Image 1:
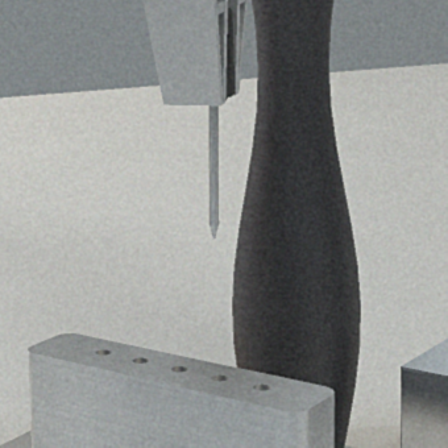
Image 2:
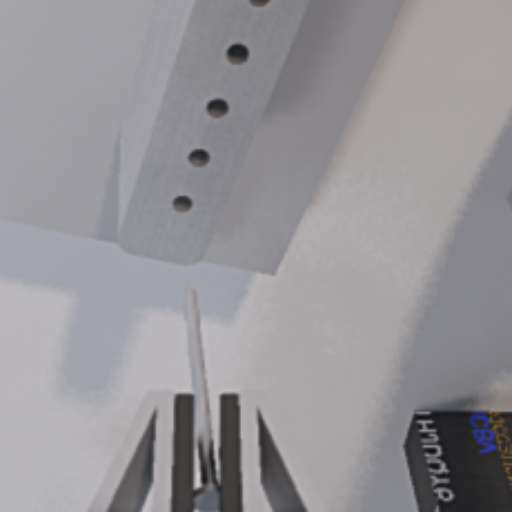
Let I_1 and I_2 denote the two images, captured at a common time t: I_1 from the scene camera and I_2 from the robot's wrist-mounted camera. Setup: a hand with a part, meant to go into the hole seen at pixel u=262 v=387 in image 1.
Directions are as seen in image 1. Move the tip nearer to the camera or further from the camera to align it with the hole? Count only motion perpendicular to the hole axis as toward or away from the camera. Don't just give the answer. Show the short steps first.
Image 1: tip at (214, 239), hole at (262, 387)
Image 2: tip at (188, 281), hole at (182, 204)
Let g be the gap along the axis, d the offset away from image 1's camera, and s the offset to the right in image 1
s ≈ -8.4 mm
In image 1 it looks 27.1 mm out along the axis: 0.94 g + 0.34 d + 0.01 s = 27.1
In image 2 it looks 0.4 mm across the axis (right is positive): 0.97 d + 0.24 s = 0.4
Solving: g = 28.0 mm, d = 2.5 mm
So: nearer

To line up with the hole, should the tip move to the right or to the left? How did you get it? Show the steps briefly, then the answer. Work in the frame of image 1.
Tip at (214, 239), hole at (262, 387)
Gap along the axis ≈ 28.0 mm
Pushed straight in, it lands at (217, 382)
Its miss has a component of 45.2 px to the left
Scale that way ≈ 5.36 px/mm
Offset = 45.2 / 5.36 = 8.4 mm
So: right

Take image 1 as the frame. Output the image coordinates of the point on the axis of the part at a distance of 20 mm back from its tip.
(213, 133)

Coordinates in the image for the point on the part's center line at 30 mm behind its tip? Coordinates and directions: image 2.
(207, 459)

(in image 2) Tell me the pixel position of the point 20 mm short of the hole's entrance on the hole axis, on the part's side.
(185, 288)

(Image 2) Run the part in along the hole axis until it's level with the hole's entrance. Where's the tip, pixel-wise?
(182, 159)
